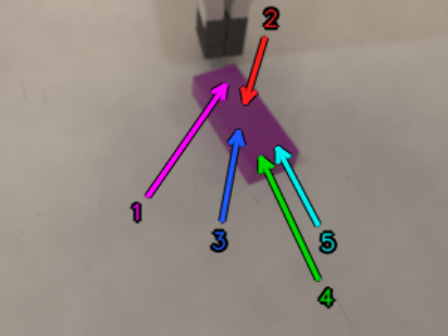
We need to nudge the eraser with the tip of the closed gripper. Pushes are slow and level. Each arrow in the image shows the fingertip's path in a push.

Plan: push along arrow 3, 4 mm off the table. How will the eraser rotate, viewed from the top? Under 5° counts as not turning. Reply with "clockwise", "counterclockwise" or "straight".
counterclockwise
